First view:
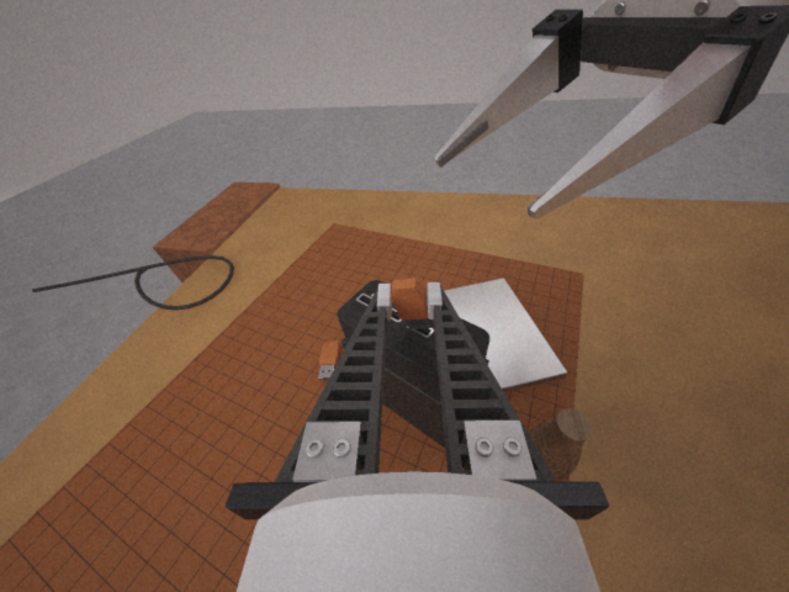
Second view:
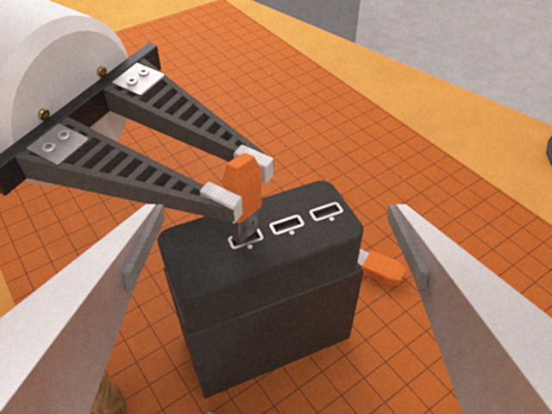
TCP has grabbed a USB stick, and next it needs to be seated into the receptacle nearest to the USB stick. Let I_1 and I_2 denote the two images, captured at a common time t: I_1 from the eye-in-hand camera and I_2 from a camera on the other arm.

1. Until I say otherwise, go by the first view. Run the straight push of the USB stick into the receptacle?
No. Swing the USB stick's top 10° to the right and 6° away from the viewer, pivoting on its tip. Roll it 30° clockwise, as seen from its top. Then slide it straight in.

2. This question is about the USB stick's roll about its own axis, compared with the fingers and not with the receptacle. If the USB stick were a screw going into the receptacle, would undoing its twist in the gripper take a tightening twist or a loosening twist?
It would take a loosening twist of 5 degrees.

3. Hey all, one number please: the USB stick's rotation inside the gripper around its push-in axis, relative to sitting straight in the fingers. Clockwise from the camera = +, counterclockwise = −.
5°
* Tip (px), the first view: (419, 325)
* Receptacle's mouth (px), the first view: (420, 328)
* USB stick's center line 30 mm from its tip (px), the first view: (407, 292)
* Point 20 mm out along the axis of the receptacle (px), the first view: (418, 303)
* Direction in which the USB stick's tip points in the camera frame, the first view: [0.25, 0.59, 0.77]
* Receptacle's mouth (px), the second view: (245, 238)
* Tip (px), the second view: (245, 234)
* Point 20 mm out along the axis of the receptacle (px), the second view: (243, 206)
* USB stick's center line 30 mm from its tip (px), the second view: (241, 174)
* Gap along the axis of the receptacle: 2.5 mm
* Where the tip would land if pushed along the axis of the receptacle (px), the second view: (245, 238)
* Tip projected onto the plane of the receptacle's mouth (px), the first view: (420, 328)

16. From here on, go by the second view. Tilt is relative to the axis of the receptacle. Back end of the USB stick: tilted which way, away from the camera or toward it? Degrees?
Away from the camera, 11°

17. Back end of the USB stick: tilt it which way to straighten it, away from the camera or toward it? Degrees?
Toward the camera, 11°
